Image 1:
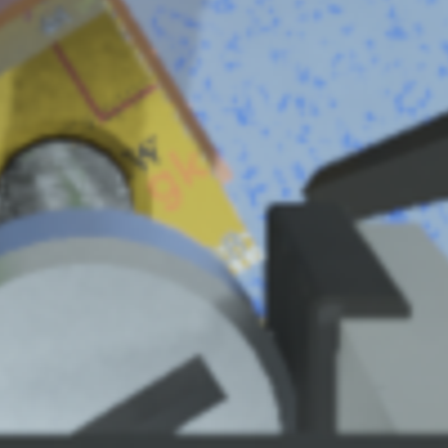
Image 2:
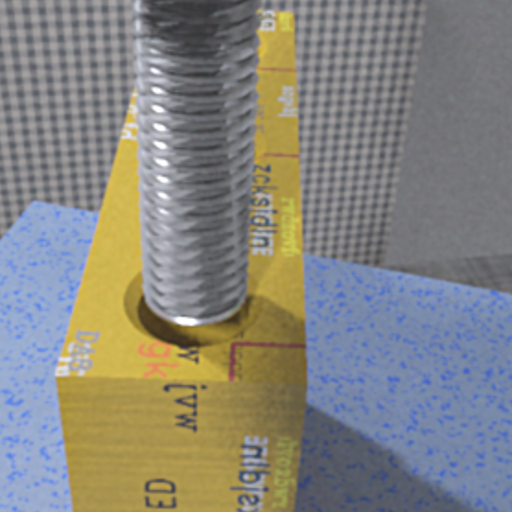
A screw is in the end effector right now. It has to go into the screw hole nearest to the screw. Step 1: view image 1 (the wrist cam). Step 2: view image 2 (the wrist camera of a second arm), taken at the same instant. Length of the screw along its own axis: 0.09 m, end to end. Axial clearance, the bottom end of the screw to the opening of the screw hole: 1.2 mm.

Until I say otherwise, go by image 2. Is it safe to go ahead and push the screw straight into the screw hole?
Yes. It's lined up and straight, so slide it straight in.
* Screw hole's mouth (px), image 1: (62,208)
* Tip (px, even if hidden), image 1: (62,207)
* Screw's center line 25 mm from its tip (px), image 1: (67,254)
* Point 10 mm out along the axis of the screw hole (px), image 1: (64,225)
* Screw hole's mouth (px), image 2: (194,298)
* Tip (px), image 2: (195,293)
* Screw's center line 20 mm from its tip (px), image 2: (196,184)
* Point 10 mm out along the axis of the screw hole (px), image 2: (194,247)
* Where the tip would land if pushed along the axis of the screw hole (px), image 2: (195,299)
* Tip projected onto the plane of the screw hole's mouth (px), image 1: (62,205)
